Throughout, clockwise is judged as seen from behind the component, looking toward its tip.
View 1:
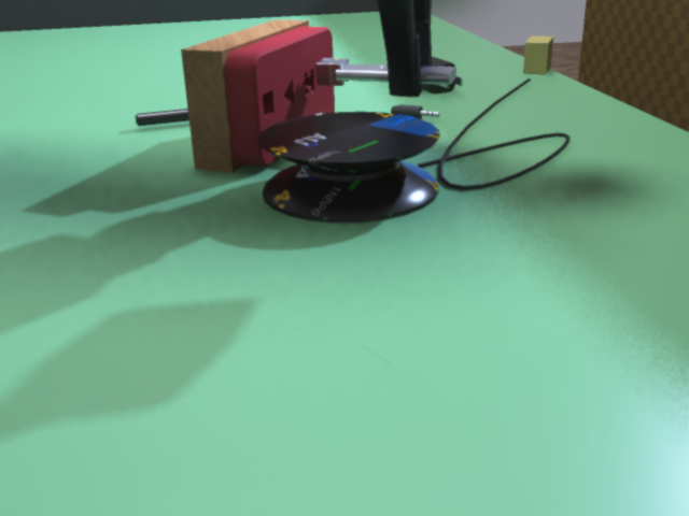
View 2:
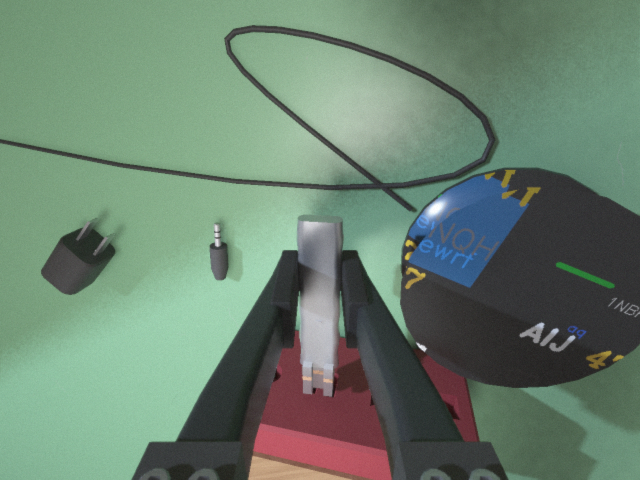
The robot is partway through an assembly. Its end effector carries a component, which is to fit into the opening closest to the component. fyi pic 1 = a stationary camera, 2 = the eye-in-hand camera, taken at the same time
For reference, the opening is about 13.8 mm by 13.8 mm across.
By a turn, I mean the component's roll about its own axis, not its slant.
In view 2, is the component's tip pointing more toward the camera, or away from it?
away
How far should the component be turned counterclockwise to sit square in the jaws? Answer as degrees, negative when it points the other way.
7.2
